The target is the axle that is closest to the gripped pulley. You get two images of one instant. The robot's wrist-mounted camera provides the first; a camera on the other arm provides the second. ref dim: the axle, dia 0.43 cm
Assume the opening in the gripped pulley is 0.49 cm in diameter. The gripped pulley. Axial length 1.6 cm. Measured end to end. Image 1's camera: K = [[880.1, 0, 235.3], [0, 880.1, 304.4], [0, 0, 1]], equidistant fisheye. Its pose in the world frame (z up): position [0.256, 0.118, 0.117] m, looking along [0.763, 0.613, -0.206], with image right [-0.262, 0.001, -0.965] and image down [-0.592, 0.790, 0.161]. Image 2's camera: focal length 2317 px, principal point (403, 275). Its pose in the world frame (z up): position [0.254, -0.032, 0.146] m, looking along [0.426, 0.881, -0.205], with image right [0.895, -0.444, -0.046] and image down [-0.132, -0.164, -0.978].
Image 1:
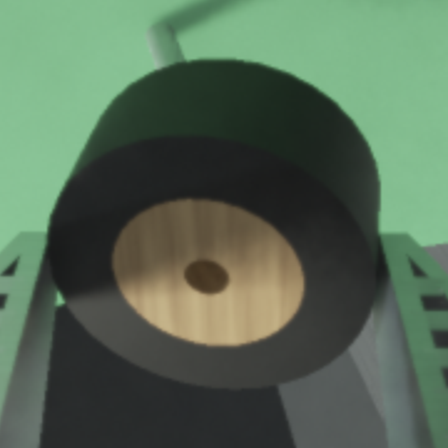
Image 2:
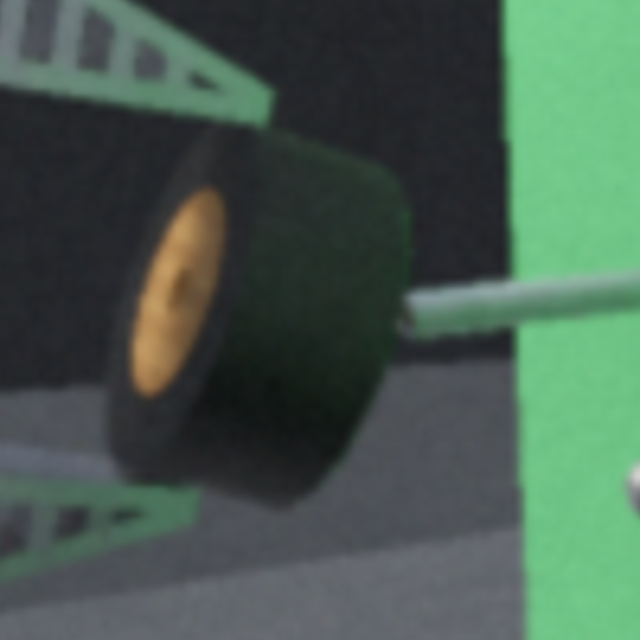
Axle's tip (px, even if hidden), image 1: (205, 153)
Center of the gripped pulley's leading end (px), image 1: (231, 186)
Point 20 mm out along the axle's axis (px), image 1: (248, 266)
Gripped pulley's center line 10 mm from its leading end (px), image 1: (217, 240)
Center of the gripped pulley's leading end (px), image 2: (328, 339)
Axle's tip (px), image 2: (400, 316)
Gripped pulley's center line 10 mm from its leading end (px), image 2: (236, 309)
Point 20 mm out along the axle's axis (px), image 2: (200, 337)
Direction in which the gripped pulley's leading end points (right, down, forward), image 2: [0.88, 0.30, 0.38]
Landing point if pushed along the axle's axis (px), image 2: (402, 331)
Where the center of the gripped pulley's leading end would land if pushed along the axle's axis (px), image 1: (216, 148)
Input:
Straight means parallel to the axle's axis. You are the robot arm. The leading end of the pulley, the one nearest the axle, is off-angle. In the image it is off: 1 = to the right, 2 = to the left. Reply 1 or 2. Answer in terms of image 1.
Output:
1
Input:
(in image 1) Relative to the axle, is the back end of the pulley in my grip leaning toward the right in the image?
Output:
No
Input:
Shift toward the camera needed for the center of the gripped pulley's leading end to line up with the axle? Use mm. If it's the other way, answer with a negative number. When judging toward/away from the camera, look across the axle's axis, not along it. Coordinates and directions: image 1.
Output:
-0.1
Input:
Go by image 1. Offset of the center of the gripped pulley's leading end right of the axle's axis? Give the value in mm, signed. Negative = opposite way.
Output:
1.5
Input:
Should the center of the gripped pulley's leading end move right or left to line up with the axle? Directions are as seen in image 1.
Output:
Left
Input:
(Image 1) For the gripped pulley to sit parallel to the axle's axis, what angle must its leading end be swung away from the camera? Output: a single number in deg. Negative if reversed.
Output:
-12
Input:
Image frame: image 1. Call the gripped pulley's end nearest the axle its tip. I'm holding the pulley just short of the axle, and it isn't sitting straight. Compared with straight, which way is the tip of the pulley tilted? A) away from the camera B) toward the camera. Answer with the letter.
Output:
A
